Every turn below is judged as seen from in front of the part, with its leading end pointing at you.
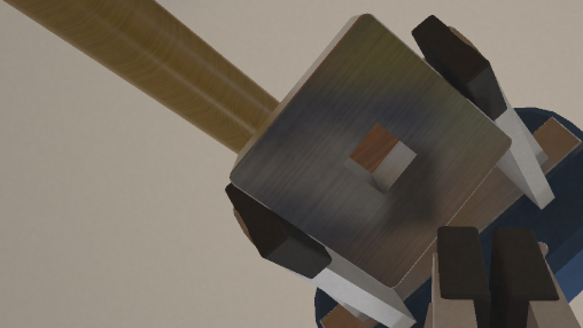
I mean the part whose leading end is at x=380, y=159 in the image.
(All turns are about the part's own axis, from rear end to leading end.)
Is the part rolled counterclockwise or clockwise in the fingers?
Counterclockwise
